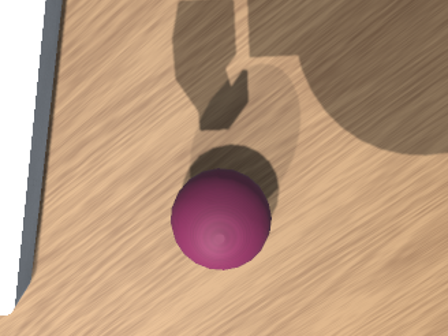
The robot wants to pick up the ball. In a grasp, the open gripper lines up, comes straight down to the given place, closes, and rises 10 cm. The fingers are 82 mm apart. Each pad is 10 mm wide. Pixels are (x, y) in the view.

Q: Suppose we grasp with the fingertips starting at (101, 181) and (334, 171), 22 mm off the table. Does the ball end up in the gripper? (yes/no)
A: no
